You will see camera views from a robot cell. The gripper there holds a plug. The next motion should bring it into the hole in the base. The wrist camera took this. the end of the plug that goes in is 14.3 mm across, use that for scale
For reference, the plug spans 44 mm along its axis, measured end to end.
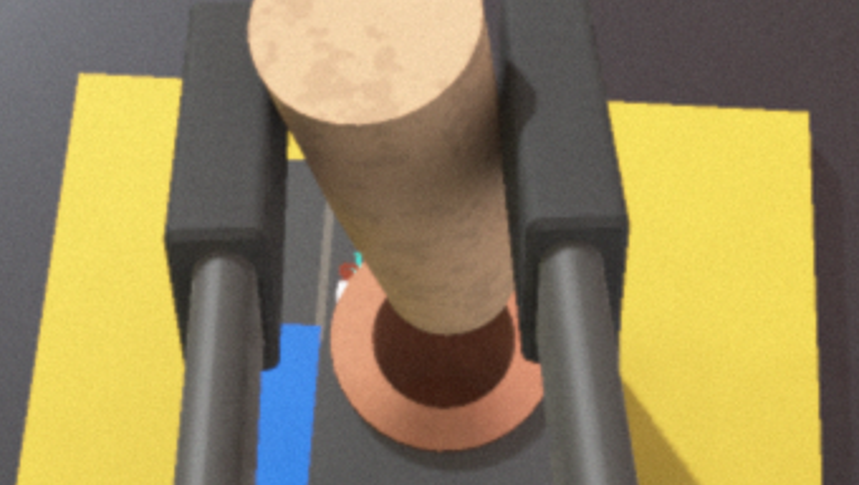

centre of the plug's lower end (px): (449, 269)
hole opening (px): (443, 337)
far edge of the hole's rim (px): (447, 269)
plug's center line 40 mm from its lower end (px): (374, 47)
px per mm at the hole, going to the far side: 9.4
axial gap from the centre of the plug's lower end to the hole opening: 27.5 mm
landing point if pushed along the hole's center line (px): (444, 352)
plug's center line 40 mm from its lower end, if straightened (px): (461, 78)

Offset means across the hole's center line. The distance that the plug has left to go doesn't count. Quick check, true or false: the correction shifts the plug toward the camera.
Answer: False

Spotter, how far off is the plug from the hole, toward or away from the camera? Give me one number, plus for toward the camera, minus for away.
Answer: +1.6 mm

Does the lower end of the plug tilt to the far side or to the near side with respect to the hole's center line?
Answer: near side

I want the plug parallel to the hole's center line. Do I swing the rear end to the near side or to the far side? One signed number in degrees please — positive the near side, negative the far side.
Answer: +3

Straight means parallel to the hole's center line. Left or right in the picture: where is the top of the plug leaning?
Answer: Left

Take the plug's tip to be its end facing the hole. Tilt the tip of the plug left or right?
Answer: Left
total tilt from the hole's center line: 9°
